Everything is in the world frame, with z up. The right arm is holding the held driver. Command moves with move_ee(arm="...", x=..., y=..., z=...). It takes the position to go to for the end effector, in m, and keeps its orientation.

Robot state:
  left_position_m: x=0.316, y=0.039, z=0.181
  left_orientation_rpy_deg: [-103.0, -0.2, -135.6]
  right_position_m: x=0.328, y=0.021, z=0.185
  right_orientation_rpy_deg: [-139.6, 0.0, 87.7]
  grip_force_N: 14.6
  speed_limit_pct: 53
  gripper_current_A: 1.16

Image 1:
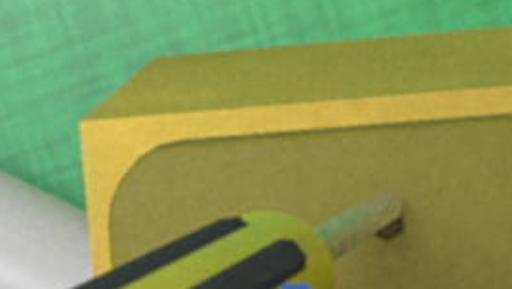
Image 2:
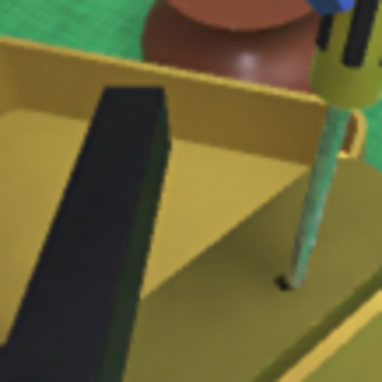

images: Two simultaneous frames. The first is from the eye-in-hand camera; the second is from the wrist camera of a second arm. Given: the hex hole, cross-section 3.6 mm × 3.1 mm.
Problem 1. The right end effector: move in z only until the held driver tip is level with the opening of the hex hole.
move_ee(arm="right", x=0.328, y=0.021, z=0.183)
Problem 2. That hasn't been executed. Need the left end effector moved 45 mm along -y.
move_ee(arm="left", x=0.316, y=-0.006, z=0.181)
